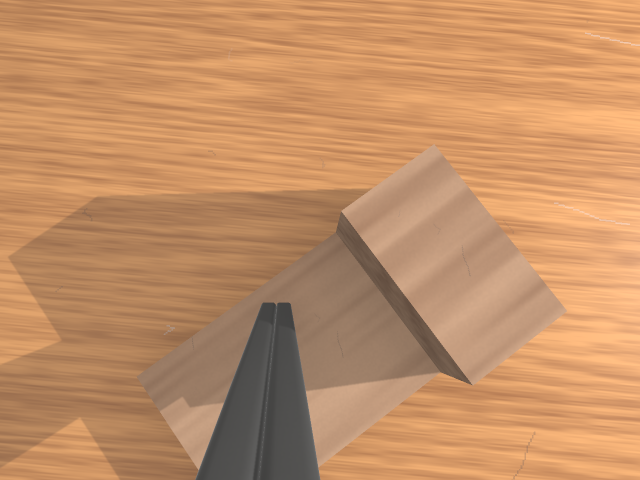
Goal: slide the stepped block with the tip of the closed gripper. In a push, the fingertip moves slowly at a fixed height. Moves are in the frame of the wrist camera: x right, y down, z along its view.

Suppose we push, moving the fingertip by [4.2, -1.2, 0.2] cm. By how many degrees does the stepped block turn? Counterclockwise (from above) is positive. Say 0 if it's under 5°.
-11

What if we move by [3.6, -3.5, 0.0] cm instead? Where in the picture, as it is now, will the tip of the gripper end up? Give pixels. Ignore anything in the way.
[407, 186]
